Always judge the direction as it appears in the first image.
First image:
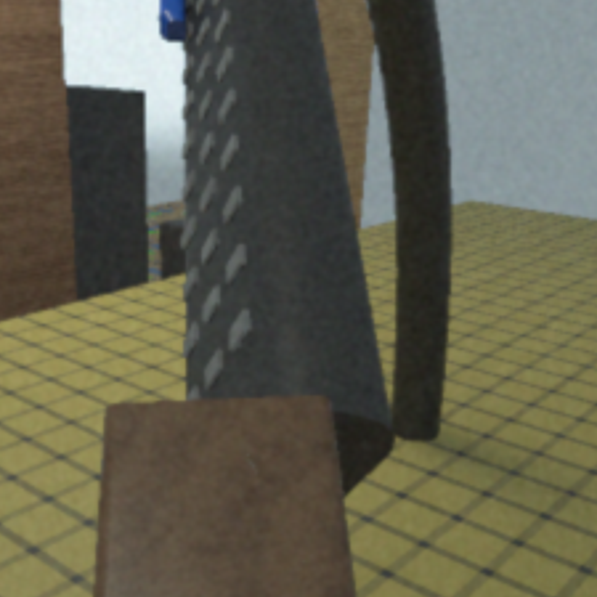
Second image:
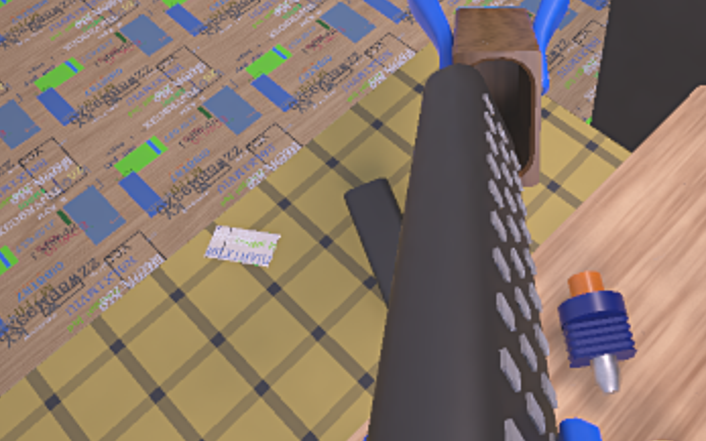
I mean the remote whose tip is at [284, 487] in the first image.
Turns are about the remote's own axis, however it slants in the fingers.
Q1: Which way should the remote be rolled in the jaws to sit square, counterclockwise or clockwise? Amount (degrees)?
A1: counterclockwise, 23 degrees

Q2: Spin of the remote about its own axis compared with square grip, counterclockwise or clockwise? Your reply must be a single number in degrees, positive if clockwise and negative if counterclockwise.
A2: 23

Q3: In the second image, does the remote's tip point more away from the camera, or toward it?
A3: away
